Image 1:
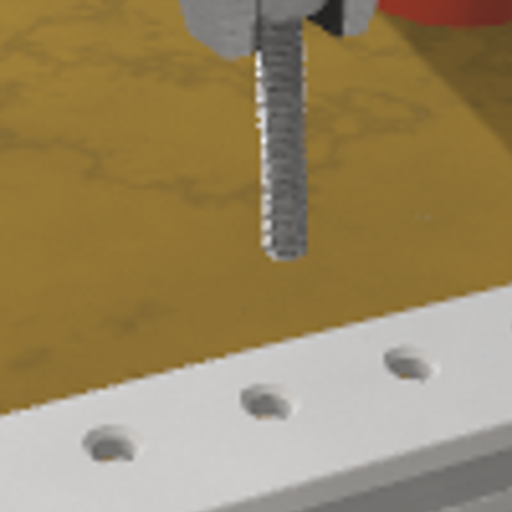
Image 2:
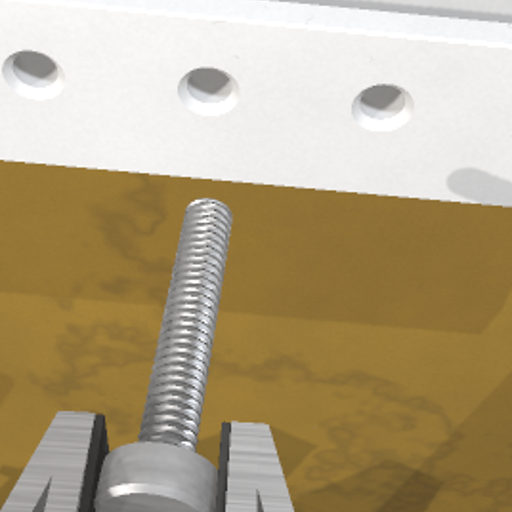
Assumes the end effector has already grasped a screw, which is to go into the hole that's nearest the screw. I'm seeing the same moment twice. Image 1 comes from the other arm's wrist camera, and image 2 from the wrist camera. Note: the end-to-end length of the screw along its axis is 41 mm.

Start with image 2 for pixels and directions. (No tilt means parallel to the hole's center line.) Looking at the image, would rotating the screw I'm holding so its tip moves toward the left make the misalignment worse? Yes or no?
No

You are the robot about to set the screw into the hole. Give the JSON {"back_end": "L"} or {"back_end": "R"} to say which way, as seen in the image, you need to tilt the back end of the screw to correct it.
{"back_end": "R"}

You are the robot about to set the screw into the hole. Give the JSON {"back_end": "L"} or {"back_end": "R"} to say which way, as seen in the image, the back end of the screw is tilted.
{"back_end": "L"}

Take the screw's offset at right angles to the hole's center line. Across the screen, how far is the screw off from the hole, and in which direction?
1.7 mm to the right

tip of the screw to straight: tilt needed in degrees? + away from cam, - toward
-3°

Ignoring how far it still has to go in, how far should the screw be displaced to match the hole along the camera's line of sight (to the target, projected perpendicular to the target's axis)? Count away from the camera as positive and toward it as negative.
+1.4 mm
